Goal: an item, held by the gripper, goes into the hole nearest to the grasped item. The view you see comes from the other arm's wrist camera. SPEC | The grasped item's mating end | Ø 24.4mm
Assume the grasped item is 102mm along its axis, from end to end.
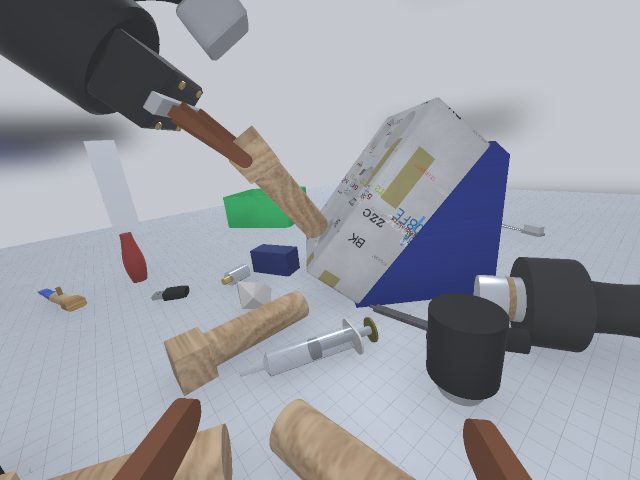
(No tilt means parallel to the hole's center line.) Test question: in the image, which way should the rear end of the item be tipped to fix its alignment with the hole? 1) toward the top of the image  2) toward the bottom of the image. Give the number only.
2

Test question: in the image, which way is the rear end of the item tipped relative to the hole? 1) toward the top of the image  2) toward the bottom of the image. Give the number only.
1

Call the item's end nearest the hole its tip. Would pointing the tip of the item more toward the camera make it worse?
No

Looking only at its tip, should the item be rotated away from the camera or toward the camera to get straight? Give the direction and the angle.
Toward the camera, 30°
